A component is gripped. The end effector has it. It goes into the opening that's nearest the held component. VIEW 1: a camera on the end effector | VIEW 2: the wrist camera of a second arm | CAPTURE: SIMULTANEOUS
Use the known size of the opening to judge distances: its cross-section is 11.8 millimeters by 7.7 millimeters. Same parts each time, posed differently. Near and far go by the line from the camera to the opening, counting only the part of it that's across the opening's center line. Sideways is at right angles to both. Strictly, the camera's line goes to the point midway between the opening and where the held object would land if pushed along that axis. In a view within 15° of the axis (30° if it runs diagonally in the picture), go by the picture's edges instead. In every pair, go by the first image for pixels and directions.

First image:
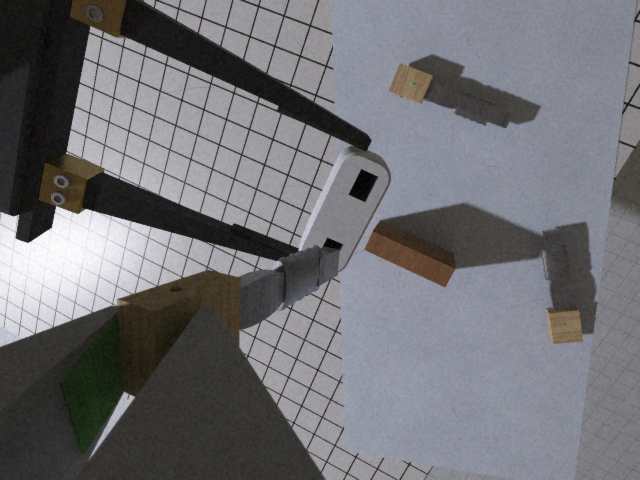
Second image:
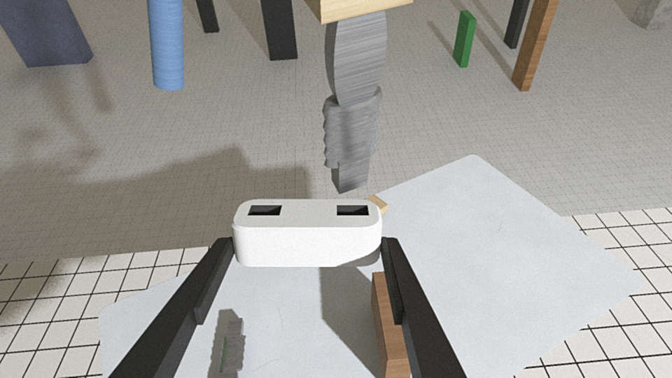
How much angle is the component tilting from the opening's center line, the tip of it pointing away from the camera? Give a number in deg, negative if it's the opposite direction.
12
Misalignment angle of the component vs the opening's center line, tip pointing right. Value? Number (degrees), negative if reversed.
25
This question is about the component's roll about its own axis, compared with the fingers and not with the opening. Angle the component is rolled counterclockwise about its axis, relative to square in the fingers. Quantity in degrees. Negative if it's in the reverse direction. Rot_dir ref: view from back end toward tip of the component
-3
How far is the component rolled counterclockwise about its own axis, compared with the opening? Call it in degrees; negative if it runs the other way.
23
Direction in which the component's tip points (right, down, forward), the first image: [0.46, -0.17, 0.87]

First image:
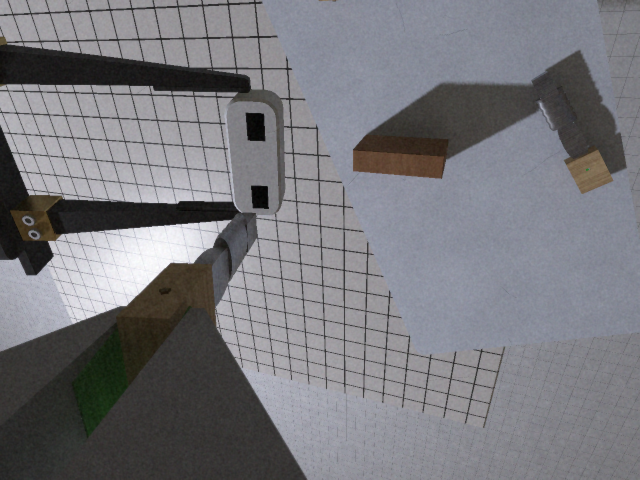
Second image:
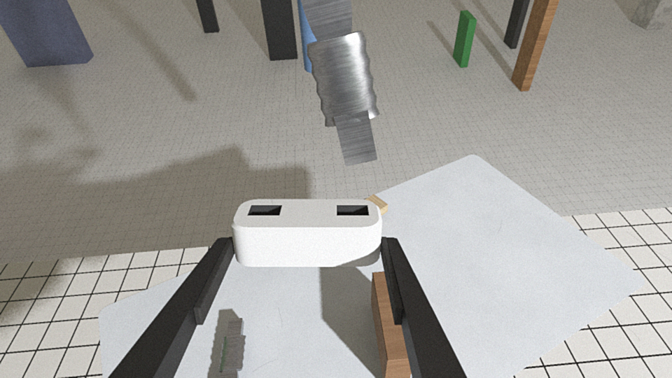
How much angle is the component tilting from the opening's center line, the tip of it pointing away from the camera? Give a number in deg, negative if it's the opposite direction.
12
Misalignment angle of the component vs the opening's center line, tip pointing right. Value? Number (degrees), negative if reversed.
5
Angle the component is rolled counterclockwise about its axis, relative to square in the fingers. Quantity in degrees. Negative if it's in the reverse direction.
0
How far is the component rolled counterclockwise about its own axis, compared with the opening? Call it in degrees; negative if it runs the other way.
1
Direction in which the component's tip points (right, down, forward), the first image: [0.06, -0.35, 0.94]

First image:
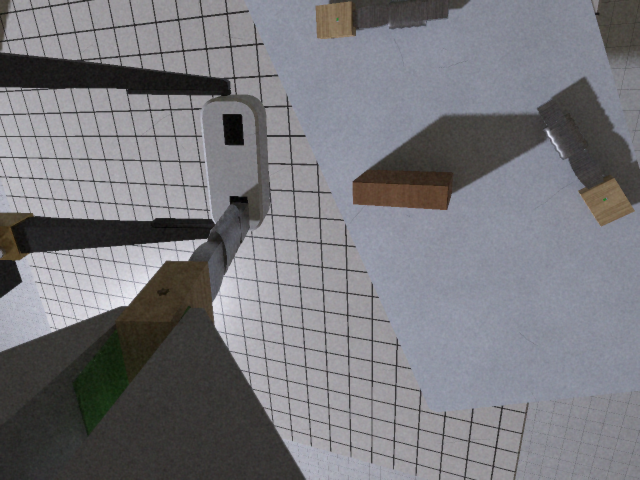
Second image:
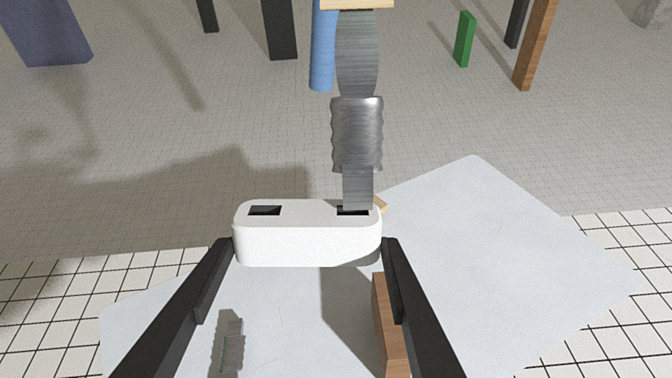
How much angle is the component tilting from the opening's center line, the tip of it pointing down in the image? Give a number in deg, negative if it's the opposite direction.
2
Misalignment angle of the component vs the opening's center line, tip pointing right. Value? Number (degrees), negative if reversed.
-3
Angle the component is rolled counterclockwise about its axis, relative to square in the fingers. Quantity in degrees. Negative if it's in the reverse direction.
0
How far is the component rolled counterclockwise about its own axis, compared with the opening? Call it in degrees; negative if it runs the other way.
0
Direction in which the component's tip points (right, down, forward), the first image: [0.03, -0.40, 0.92]

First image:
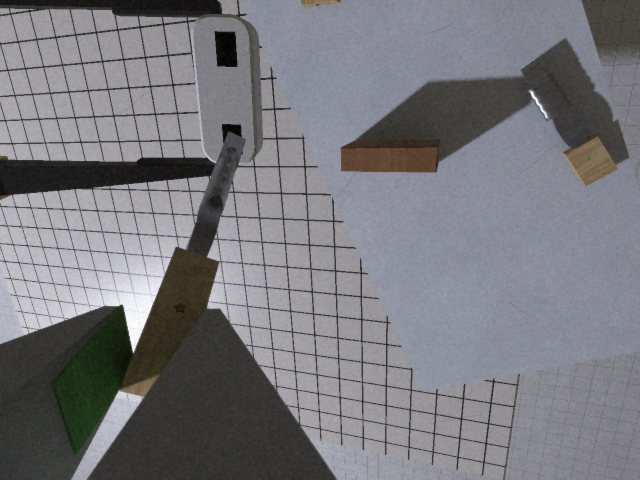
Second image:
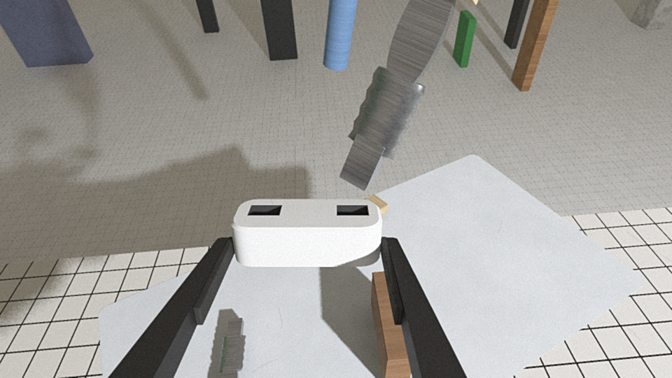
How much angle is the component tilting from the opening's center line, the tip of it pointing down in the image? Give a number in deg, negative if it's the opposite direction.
-20
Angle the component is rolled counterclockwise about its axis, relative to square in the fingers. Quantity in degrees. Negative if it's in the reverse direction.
-27
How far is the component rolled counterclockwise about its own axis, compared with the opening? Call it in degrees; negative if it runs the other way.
-27
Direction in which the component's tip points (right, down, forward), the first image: [0.03, -0.69, 0.72]

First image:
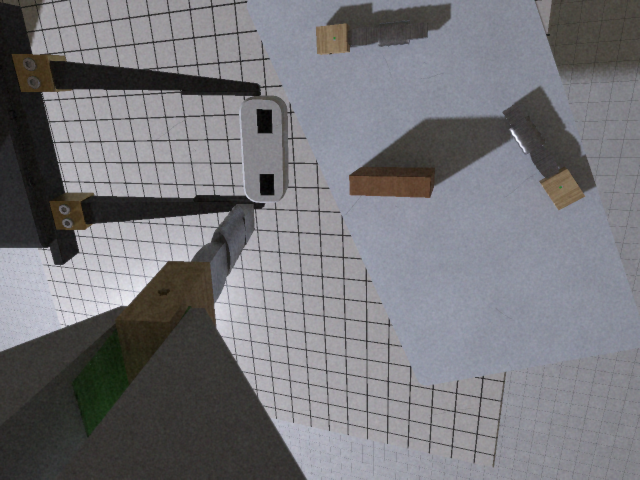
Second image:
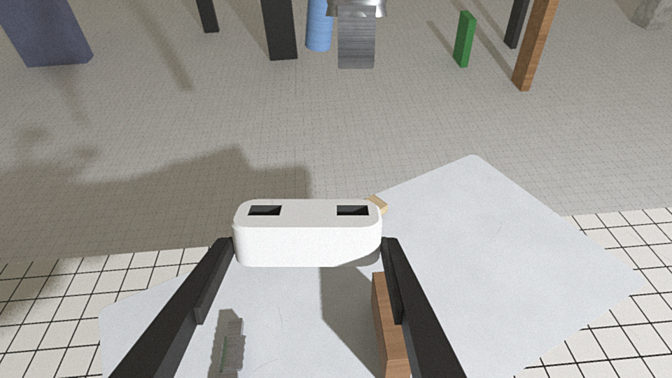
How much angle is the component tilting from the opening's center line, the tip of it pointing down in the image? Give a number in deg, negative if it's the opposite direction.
0
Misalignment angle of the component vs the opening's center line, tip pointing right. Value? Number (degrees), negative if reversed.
0
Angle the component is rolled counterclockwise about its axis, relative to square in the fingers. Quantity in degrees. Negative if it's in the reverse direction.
0
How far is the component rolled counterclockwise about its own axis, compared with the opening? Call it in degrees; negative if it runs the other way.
0
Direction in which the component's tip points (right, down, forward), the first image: [0.05, -0.39, 0.92]
